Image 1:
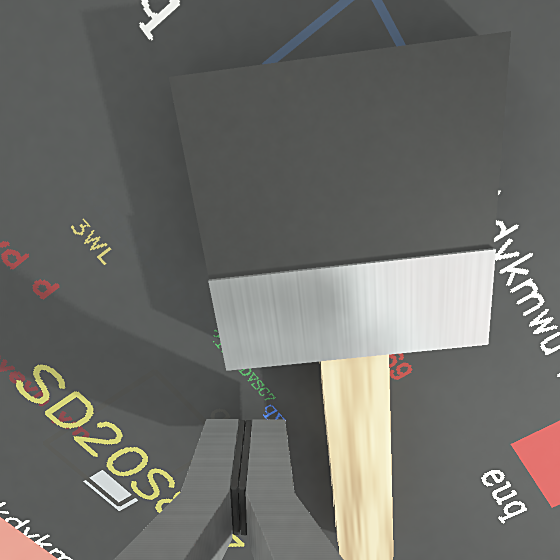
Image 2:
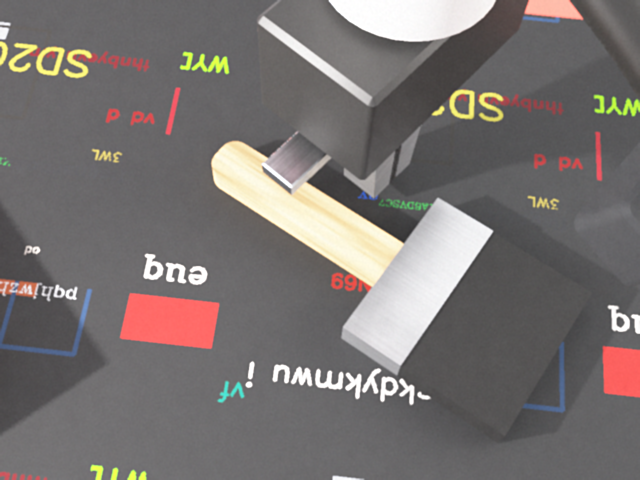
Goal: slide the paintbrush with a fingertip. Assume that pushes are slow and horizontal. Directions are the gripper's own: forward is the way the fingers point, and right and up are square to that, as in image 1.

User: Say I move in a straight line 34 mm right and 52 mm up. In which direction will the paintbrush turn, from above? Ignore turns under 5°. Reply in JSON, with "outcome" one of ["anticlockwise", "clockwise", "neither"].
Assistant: {"outcome": "neither"}

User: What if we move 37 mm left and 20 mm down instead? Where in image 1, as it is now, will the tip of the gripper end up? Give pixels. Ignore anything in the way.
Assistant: (133, 489)

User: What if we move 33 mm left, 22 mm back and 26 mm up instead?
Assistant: (93, 423)

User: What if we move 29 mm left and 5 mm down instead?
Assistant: (153, 453)
